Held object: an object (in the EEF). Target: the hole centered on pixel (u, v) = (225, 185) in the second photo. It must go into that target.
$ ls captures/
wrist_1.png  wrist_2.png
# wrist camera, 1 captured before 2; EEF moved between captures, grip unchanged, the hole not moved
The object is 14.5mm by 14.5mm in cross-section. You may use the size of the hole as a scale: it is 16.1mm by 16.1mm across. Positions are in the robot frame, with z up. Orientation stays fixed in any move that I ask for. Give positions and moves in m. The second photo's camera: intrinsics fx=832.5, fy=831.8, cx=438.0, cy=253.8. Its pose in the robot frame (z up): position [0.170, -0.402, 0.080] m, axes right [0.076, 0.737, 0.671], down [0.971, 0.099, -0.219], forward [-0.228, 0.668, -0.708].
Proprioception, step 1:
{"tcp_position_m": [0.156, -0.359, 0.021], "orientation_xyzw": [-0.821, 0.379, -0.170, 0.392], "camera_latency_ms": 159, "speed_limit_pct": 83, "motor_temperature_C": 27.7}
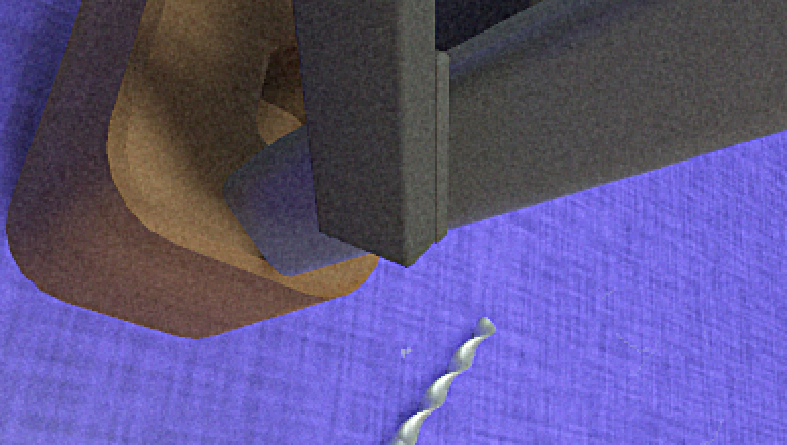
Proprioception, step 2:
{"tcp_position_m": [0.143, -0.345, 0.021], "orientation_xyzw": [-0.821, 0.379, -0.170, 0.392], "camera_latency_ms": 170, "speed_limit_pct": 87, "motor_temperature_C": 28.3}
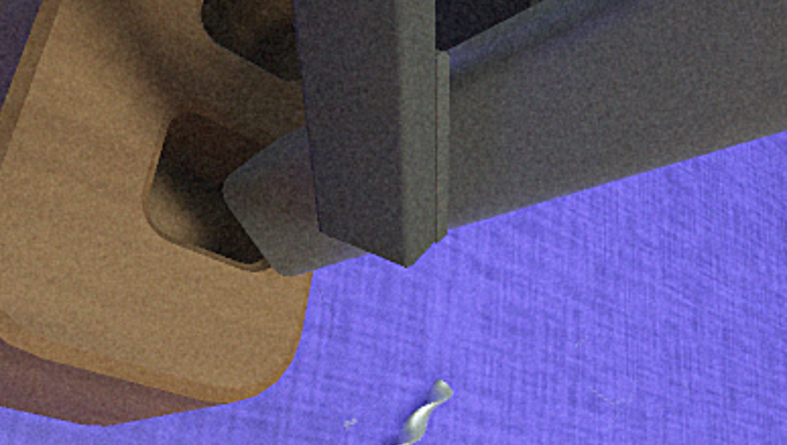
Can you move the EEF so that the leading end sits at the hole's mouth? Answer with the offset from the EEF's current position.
[-0.002, -0.008, -0.002]

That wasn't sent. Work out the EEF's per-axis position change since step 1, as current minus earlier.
[-0.013, 0.014, 0.000]
